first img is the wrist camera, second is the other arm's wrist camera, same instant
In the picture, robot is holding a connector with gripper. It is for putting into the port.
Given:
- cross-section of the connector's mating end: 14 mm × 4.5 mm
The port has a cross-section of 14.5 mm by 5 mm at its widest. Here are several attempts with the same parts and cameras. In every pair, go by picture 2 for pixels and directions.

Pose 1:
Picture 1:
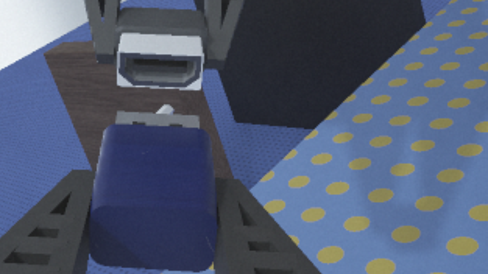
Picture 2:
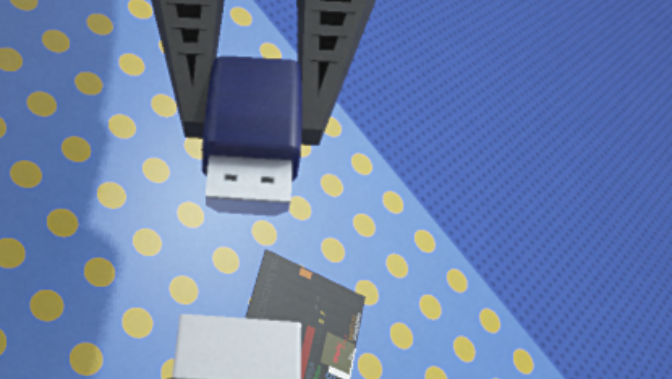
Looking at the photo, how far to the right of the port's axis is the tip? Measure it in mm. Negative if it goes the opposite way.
0.0

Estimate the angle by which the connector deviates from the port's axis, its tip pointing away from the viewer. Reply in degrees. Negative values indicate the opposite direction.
0.0

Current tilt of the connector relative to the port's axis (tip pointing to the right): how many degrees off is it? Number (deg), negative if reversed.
0.0

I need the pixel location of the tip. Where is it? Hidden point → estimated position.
(247, 207)

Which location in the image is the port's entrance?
(239, 330)

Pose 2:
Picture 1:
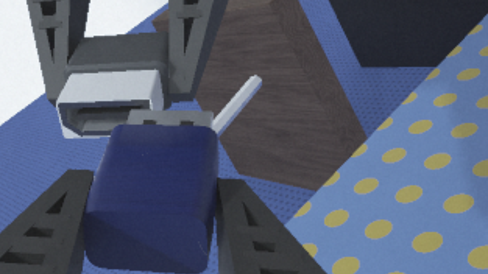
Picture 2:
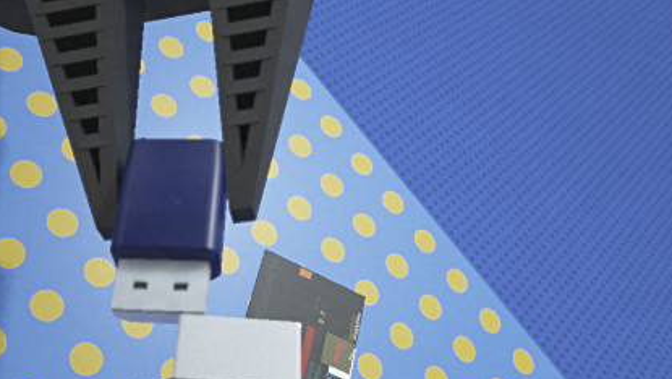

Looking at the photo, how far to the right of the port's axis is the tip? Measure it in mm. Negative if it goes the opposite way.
-12.0

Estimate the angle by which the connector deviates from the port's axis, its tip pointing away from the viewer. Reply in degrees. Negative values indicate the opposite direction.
2.0

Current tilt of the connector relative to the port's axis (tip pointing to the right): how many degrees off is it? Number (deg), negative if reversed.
0.5

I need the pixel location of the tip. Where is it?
(159, 318)

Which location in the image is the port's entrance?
(239, 330)

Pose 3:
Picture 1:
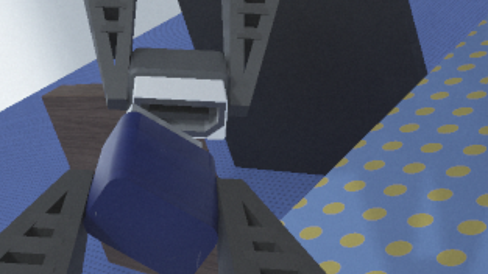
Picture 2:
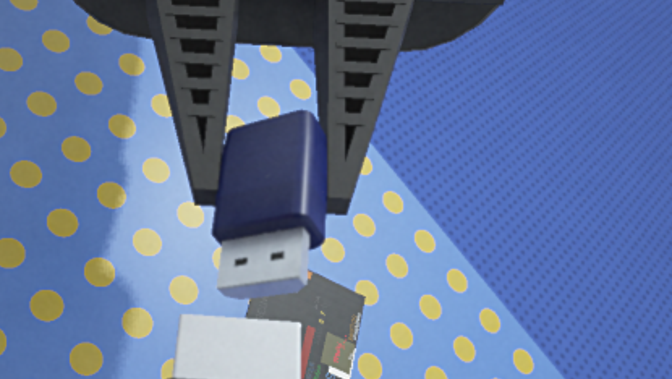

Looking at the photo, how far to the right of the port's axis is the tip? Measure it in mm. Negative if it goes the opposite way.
3.2

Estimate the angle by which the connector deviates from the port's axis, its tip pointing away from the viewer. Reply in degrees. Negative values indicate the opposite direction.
1.3

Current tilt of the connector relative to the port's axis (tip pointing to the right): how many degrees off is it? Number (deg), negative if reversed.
-2.0

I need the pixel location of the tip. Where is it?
(262, 290)

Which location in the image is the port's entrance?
(239, 330)

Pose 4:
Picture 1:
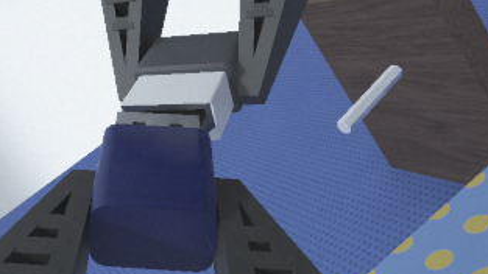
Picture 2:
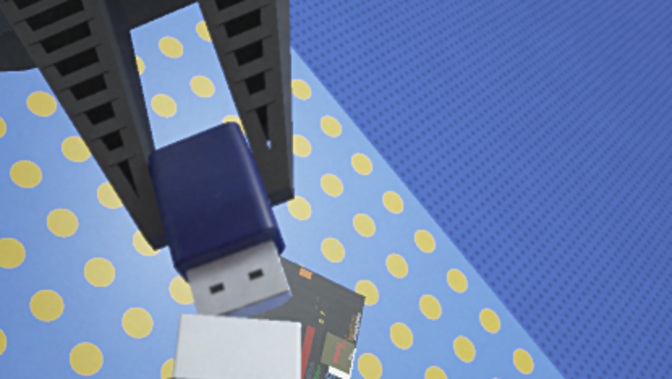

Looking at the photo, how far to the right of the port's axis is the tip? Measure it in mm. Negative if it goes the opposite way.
1.1

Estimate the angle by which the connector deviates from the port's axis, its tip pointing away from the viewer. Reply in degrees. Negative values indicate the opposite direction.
3.3

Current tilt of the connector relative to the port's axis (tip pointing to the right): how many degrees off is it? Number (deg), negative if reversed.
19.0

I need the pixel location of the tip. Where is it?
(247, 312)

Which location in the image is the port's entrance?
(239, 330)
